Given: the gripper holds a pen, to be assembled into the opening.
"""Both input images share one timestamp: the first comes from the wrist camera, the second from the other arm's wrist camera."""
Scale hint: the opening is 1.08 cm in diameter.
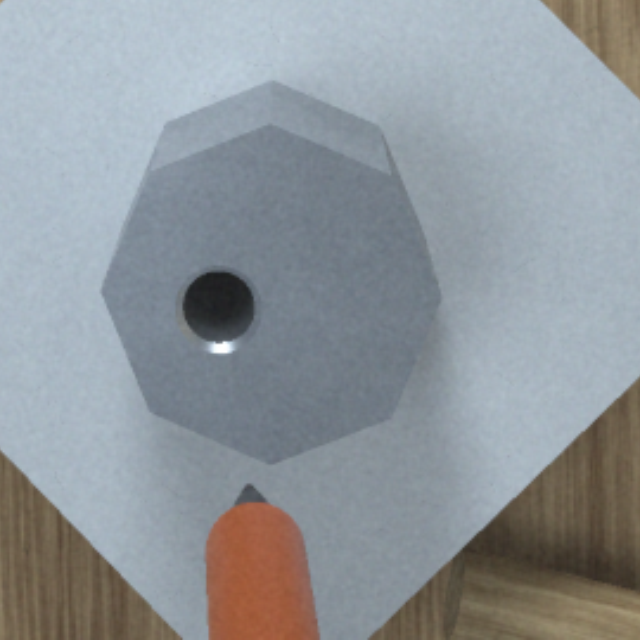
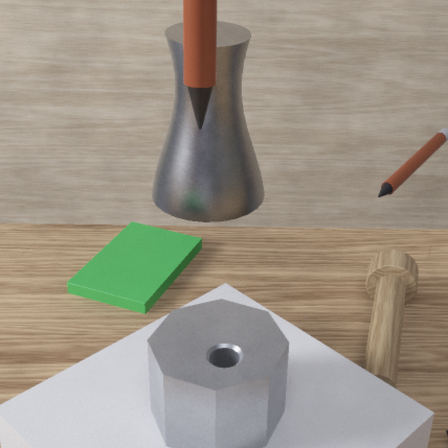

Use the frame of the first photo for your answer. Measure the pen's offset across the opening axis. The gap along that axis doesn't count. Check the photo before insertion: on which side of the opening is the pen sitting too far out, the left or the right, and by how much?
The right, 5.5 mm

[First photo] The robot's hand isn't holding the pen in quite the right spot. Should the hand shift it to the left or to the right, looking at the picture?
It should shift it to the left.

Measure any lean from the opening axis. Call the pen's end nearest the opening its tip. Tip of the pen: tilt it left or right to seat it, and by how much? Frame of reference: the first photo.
Right by 4°

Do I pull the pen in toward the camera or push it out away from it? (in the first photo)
Push it out away from the camera, 8.8 mm.

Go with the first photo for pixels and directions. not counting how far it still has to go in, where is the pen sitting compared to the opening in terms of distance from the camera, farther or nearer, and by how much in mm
nearer, 8.8 mm

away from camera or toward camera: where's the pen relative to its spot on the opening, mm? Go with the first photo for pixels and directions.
toward camera, 8.8 mm
